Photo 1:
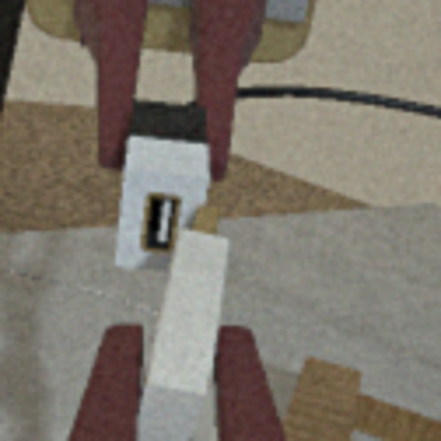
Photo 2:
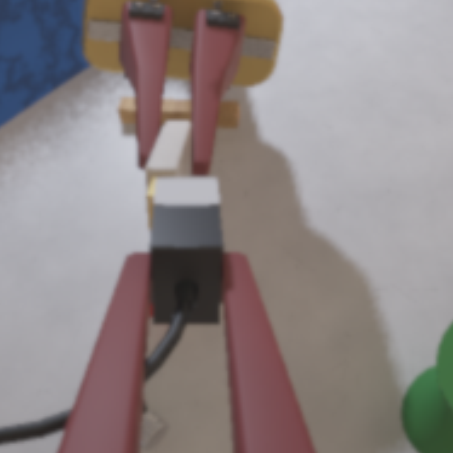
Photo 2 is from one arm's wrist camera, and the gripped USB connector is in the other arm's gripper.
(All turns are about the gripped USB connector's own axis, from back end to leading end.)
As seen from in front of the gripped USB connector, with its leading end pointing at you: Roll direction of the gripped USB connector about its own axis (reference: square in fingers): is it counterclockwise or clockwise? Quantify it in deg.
counterclockwise, 9°
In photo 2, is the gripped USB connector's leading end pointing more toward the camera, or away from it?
toward
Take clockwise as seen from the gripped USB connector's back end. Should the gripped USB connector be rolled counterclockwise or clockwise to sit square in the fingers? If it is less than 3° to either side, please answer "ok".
counterclockwise
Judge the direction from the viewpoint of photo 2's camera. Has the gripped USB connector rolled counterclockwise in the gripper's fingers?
yes
